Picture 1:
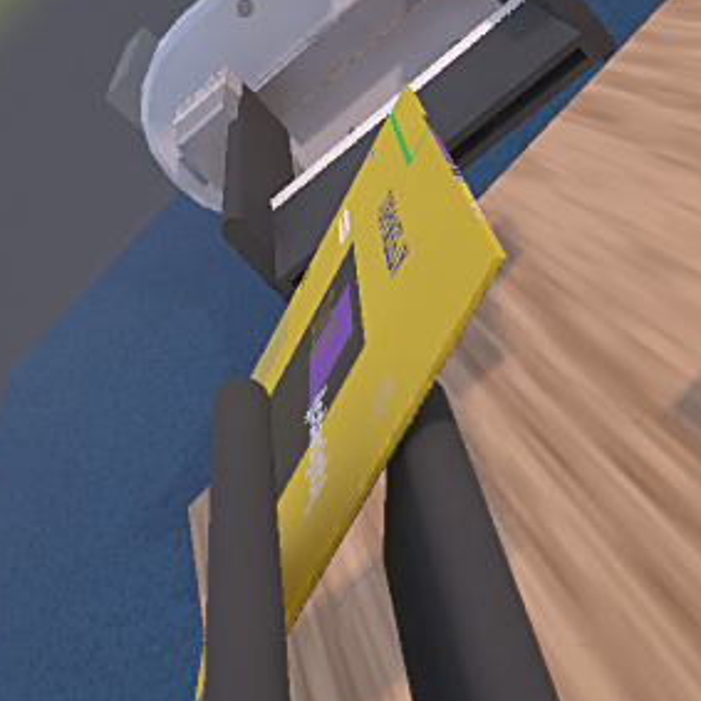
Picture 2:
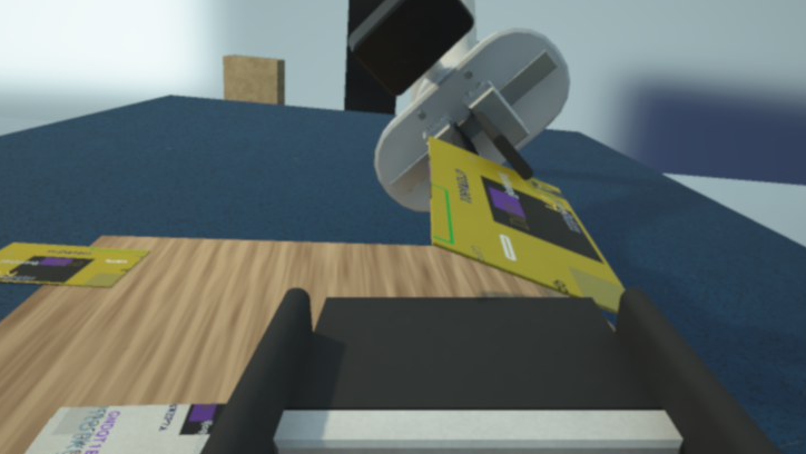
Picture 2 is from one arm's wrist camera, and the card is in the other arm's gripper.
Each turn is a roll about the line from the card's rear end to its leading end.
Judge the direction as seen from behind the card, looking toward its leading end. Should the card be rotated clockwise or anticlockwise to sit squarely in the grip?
Anticlockwise
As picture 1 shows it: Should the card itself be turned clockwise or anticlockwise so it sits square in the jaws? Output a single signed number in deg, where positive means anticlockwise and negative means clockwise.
26
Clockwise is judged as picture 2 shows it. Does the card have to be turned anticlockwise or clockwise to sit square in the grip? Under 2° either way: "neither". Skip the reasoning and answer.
Clockwise
